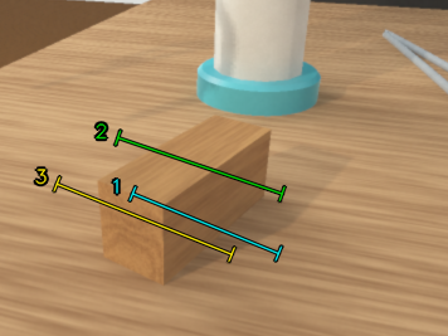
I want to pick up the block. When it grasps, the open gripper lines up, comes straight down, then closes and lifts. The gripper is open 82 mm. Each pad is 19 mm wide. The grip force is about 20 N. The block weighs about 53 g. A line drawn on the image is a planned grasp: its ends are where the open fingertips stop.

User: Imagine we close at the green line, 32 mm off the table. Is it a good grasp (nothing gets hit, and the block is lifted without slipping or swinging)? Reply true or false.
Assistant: true
